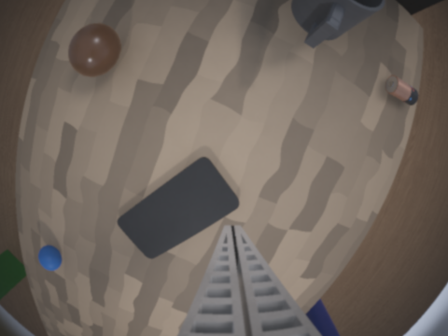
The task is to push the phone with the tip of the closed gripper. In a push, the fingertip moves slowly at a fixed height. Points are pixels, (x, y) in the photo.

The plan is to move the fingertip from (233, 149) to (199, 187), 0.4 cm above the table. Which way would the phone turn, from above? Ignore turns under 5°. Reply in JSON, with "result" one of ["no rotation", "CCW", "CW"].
{"result": "no rotation"}
